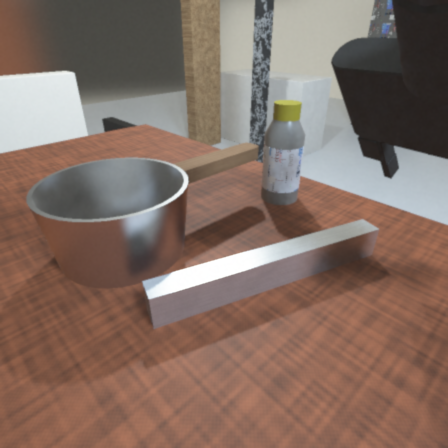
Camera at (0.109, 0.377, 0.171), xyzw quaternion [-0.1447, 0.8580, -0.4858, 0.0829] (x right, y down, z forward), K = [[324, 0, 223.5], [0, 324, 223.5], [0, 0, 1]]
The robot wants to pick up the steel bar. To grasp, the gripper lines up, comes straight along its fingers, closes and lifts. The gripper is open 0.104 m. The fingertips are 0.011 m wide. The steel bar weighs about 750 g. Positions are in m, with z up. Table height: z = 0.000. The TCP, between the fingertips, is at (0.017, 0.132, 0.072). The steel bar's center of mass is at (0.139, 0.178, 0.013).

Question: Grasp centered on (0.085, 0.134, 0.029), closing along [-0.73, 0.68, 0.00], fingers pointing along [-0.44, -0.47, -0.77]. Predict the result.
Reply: It slips out of the fingers as they lift.
